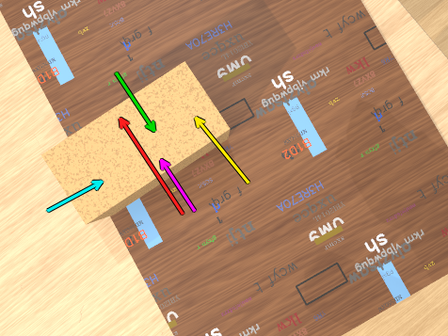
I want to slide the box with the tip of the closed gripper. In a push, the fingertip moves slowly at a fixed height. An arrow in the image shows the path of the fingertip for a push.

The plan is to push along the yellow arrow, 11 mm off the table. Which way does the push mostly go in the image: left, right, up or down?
up

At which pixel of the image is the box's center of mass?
(145, 146)

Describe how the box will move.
It slides, and turns counterclockwise by about 35° (seen from above).
